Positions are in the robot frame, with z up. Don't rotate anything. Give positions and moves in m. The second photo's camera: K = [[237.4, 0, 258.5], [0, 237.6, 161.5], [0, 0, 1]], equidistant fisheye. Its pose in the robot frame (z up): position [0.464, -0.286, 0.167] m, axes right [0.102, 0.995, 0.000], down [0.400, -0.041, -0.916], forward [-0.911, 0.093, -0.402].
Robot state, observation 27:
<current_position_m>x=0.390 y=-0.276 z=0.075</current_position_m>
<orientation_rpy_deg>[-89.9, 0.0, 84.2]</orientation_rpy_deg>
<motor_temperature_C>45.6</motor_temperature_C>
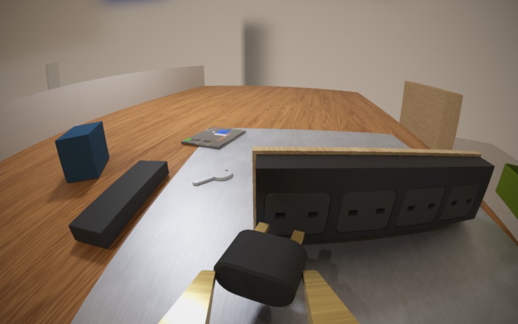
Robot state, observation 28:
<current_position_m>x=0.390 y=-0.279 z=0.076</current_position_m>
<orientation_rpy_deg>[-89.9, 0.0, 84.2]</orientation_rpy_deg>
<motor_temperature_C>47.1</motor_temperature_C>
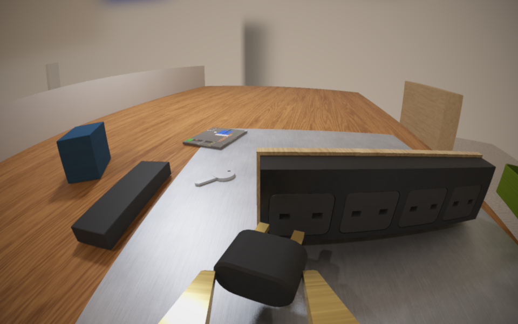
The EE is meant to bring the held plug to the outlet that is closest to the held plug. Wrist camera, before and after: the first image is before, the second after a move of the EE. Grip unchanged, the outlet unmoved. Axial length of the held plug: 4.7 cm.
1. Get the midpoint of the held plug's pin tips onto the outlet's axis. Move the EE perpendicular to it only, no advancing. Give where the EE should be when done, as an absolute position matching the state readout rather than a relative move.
x=0.391 y=-0.265 z=0.075

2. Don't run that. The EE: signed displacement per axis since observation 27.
x=0.000 y=-0.003 z=0.001

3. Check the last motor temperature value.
47.1 C
